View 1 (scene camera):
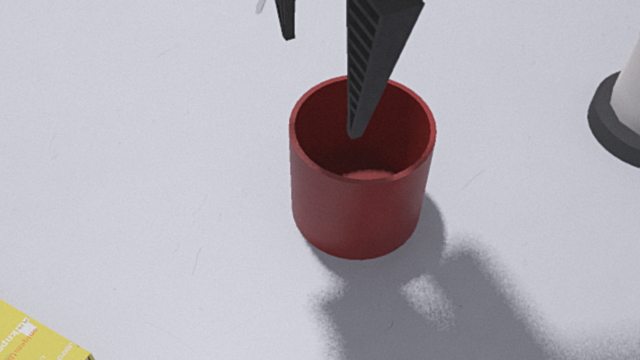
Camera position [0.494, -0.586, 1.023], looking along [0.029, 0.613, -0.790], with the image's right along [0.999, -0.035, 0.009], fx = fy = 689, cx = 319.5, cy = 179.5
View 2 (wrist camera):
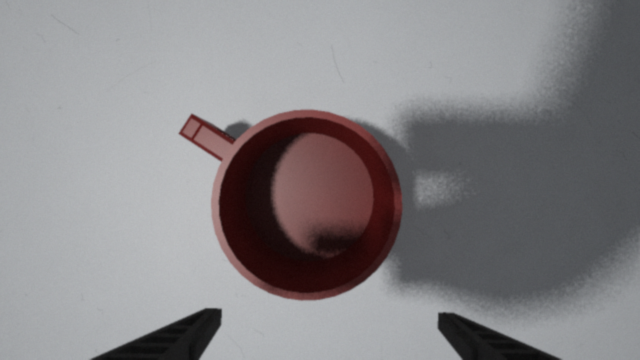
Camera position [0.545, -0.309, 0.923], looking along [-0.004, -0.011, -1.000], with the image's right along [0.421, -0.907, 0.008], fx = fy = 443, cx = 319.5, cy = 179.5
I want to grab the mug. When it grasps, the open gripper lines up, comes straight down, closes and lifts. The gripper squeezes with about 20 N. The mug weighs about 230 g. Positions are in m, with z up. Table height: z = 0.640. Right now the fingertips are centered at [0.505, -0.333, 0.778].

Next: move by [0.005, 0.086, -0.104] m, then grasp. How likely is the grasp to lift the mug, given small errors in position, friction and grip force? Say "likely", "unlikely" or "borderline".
likely

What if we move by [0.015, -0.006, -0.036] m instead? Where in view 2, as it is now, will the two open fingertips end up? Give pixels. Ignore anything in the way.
[269, 260] and [441, 263]

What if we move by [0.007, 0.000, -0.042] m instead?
[250, 269] and [417, 272]

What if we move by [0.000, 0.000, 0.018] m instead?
[209, 335] and [454, 340]

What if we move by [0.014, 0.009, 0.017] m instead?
[200, 279] and [444, 284]

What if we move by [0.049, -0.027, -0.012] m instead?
[357, 212] and [556, 216]

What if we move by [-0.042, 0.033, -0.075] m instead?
[157, 316] and [300, 319]
